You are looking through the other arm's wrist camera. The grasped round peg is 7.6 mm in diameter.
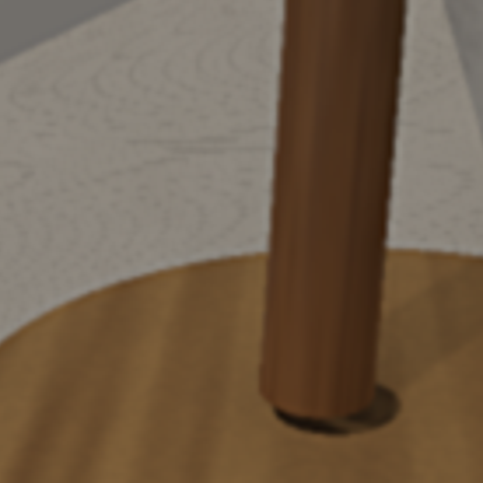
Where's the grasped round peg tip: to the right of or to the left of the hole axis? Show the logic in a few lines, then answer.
Tip at [316, 389], hole at [337, 405]
Gap along the axis ≈ 0.9 mm
Pushed straight in, it lands at [316, 402]
Its miss has a component of 20.7 px left
Scale that way ≈ 15.32 px/mm
Offset = 20.7 / 15.32 = 1.4 mm
=> left
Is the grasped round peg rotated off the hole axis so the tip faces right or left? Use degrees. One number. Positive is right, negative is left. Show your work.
Tip at [316, 389]
20 mm back along its center line: [338, 96]
If it were straight, that would be at [314, 93]
The difference has a component of 24.2 px right
At about 16.05 px/mm, that's 24.2 / 16.05 = 1.5 mm
Its rear end leans asin(1.5 / 20) = 4° that way, so its tip points left
=> -4
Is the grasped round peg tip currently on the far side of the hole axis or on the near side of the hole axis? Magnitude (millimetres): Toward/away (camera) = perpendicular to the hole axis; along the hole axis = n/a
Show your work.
Tip at [316, 389], hole at [337, 405]
Gap along the axis ≈ 0.9 mm
Pushed straight in, it lands at [316, 402]
Its miss has a component of 3.2 px to the far side
Scale that way ≈ 6.9 px/mm
Offset = 3.2 / 6.9 = 0.5 mm
=> 0.5 mm to the far side
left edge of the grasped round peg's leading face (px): [258, 386]
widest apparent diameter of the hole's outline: 128 px
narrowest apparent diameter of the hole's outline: 58 px
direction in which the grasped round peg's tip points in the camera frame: [-0.08, 0.97, 0.24]
